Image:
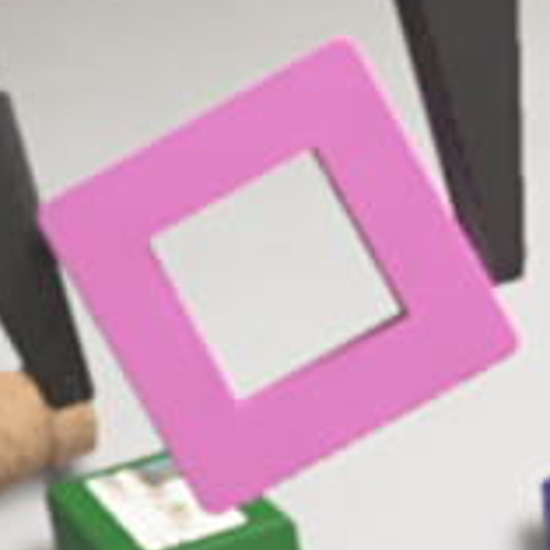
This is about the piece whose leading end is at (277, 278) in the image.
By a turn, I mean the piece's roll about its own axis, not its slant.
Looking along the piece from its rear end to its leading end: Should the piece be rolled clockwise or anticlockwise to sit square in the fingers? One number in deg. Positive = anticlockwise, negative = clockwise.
13
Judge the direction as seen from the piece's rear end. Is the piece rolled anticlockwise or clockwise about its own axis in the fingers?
clockwise
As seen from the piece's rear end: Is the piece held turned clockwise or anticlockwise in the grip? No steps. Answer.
clockwise
